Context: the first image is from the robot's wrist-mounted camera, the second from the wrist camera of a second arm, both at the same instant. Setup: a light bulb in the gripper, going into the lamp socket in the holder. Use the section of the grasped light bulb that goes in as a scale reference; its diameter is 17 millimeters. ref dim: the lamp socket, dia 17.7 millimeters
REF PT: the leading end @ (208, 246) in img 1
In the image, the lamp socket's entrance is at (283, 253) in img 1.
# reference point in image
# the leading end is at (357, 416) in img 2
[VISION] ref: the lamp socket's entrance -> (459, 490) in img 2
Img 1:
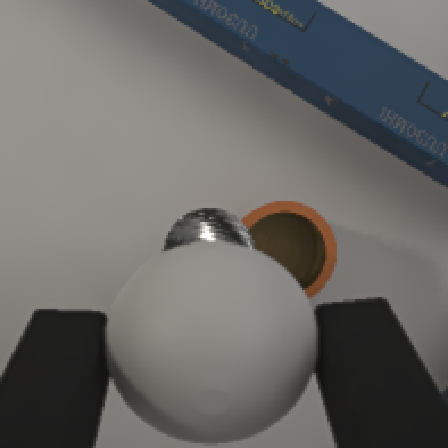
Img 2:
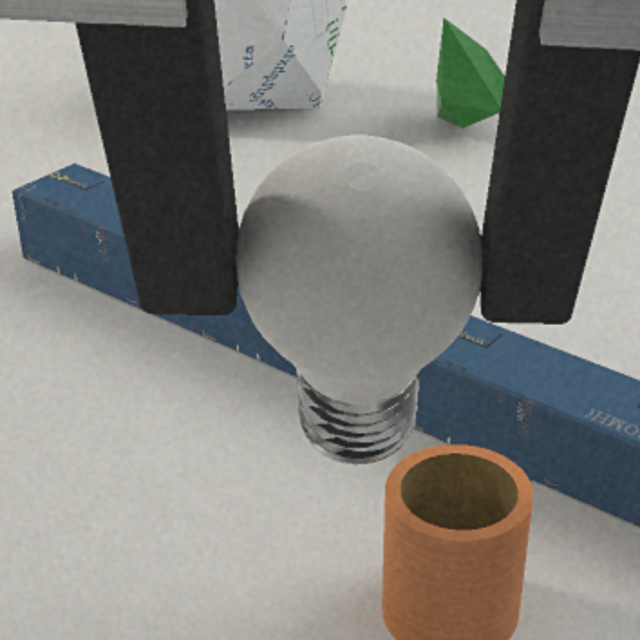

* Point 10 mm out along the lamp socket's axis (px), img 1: (289, 255)
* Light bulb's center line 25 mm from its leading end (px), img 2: (359, 313)
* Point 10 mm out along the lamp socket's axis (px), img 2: (463, 437)
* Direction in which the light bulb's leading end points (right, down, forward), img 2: [-0.10, 0.54, 0.84]
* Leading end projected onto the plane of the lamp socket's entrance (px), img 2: (356, 479)
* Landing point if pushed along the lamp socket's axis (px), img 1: (209, 245)
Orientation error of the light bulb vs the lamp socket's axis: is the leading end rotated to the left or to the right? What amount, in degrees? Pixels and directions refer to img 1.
1 deg left
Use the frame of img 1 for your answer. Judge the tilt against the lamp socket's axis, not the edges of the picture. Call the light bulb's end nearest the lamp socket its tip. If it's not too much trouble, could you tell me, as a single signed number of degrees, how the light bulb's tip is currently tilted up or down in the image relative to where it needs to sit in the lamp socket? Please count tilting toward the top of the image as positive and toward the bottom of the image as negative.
+22°
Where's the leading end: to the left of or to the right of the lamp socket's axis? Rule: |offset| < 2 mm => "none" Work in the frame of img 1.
Left
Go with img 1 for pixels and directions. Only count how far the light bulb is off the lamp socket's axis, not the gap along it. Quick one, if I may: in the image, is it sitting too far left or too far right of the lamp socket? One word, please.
left
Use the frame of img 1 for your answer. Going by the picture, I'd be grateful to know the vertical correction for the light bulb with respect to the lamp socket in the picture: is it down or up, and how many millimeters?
Down, 2.1 mm
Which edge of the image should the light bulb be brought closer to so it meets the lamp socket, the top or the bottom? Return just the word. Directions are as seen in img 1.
bottom
